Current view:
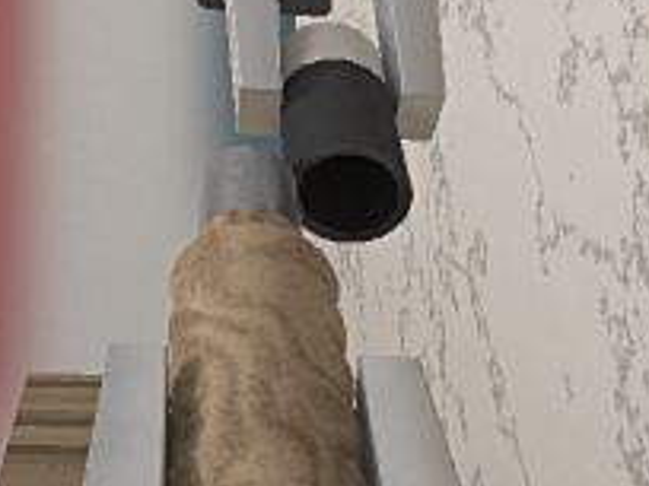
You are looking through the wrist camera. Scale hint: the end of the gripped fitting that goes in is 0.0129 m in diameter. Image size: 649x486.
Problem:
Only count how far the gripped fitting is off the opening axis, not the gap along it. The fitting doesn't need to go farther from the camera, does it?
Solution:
Yes, it does.
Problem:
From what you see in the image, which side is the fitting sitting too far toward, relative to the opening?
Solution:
The left
